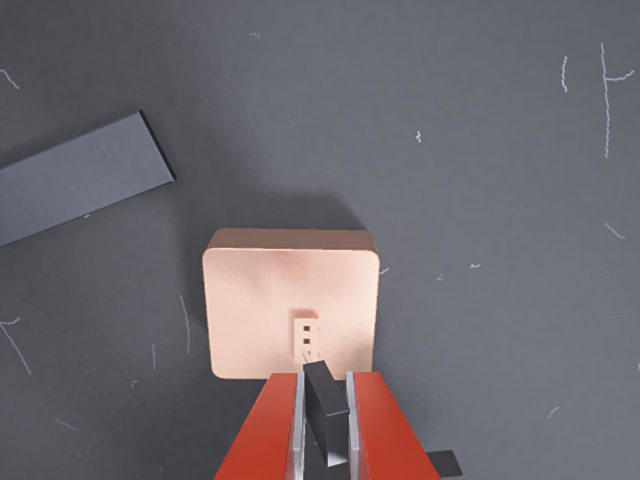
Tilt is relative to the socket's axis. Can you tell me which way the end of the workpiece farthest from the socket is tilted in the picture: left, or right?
Right

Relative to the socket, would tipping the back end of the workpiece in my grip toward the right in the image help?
No

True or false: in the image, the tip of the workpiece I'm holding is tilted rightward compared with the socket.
False

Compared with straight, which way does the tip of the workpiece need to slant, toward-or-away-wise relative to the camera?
Toward the camera

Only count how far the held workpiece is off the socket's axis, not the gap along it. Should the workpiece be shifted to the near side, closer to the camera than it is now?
No

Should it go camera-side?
No.

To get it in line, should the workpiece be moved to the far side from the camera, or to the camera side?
To the far side from the camera, 4 mm.
